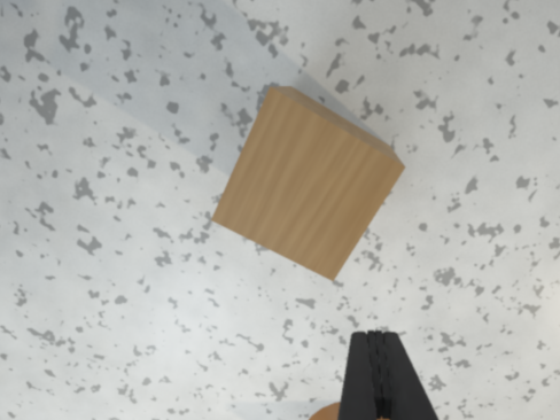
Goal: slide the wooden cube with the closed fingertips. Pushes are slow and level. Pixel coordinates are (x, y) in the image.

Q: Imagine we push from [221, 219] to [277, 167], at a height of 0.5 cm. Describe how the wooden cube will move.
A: It slides, and turns clockwise by about 30° (seen from above).
